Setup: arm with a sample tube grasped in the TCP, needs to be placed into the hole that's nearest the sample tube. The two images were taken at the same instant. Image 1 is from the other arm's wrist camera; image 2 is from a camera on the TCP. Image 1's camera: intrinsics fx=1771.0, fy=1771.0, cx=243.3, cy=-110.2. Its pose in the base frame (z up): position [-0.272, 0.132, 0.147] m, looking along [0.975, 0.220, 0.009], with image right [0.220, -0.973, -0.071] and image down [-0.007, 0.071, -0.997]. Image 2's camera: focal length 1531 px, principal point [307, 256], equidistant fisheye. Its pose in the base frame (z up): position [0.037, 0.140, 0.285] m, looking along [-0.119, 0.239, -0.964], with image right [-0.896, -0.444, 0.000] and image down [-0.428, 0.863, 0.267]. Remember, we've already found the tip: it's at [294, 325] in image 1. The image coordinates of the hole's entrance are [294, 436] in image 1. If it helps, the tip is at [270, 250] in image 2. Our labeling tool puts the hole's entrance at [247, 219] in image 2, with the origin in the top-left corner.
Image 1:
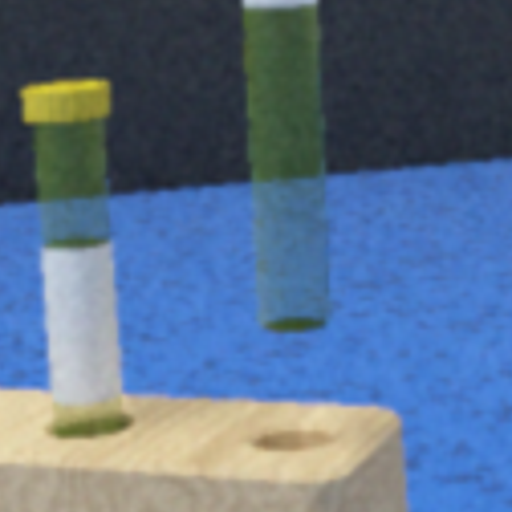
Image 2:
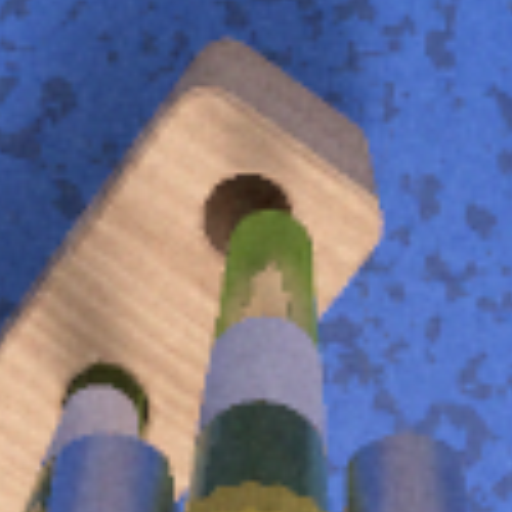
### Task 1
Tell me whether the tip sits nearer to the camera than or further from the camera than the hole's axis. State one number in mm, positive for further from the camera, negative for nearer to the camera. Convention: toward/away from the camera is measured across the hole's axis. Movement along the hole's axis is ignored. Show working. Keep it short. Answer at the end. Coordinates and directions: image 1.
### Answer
Image 1: tip at [294, 325], hole at [294, 436]
Image 2: tip at [270, 250], hole at [247, 219]
Let g be the gap along the axis, d the offset away from image 1's camera, and s the offset to the right in image 1
s ≈ 1.4 mm
In image 1 it looks 17.6 mm out along the axis: 0.96 g + 0.29 d = 17.6
In image 2 it looks 3.9 mm across the axis (right is positive): -1.0 d + 0.09 s = 3.9
Solving: g = 19.5 mm, d = -3.8 mm
So: -3.8

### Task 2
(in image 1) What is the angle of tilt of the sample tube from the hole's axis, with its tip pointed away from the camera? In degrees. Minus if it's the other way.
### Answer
0

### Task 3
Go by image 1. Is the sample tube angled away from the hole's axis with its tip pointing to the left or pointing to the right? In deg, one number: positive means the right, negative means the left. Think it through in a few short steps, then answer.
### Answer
Tip at [294, 325]
50 mm back along its center line: [281, 24]
If it were straight, that would be at [273, 25]
The difference has a component of 7.6 px to the right
At about 6.01 px/mm, that's 7.6 / 6.01 = 1.3 mm
Its rear end leans asin(1.3 / 50) = 1° that way, so its tip points to the left
So: -1

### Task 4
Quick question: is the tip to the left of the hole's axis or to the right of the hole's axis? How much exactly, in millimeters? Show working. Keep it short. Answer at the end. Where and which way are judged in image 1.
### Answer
Tip at [294, 325], hole at [294, 436]
Gap along the axis ≈ 19.5 mm
Pushed straight in, it lands at [303, 442]
Its miss has a component of 8.6 px to the right
Scale that way ≈ 5.98 px/mm
Offset = 8.6 / 5.98 = 1.4 mm
So: 1.4 mm right

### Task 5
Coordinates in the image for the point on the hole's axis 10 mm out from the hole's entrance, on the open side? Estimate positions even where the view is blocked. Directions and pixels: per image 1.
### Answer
[289, 376]

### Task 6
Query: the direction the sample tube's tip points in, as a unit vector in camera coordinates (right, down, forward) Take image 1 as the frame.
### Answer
[0.05, 1.00, 0.00]

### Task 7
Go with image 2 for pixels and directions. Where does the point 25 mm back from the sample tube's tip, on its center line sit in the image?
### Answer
[268, 298]

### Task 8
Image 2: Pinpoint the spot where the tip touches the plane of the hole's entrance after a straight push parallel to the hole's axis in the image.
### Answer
[273, 217]

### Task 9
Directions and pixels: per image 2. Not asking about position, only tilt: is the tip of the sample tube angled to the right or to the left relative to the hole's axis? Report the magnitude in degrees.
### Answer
1° left
